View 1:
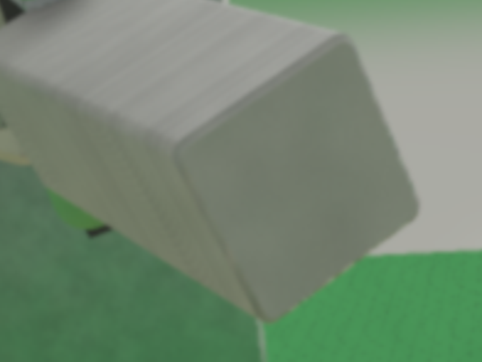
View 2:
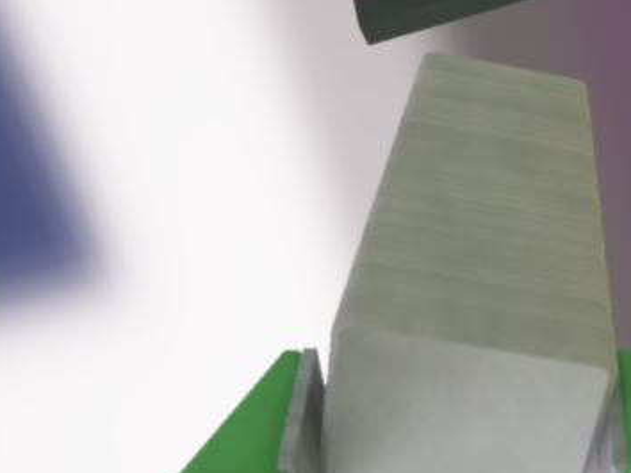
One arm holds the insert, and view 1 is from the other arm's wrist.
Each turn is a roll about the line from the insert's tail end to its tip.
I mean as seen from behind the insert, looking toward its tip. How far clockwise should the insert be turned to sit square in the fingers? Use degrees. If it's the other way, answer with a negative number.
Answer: -10.6
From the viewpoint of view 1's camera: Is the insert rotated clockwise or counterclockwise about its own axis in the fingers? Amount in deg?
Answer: Counterclockwise, 10.6 degrees
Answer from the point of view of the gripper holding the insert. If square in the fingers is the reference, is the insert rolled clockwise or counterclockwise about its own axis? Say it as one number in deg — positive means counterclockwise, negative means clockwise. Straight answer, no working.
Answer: -10.6
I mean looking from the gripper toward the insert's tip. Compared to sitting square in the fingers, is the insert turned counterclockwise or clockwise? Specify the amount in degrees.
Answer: Clockwise, 10.6 degrees
